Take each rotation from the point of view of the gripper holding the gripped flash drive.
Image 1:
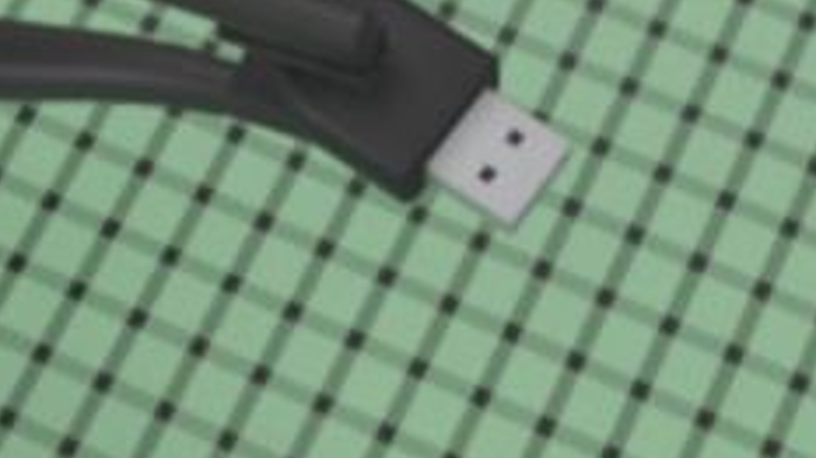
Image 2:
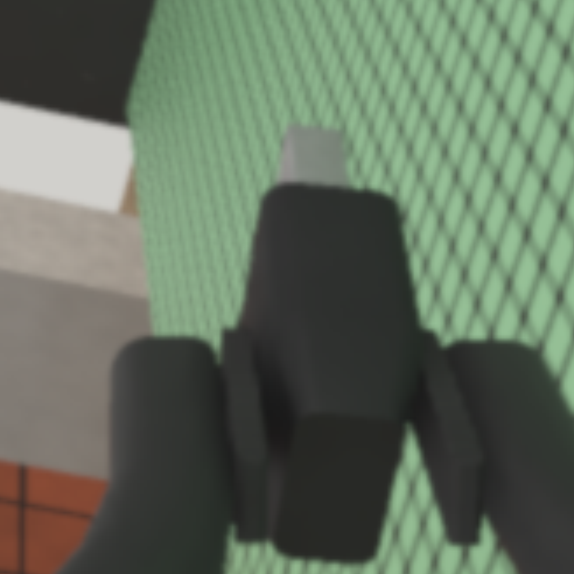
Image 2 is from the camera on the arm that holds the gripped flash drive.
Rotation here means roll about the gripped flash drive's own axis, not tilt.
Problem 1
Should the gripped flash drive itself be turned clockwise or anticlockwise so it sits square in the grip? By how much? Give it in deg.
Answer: Anticlockwise, 6°
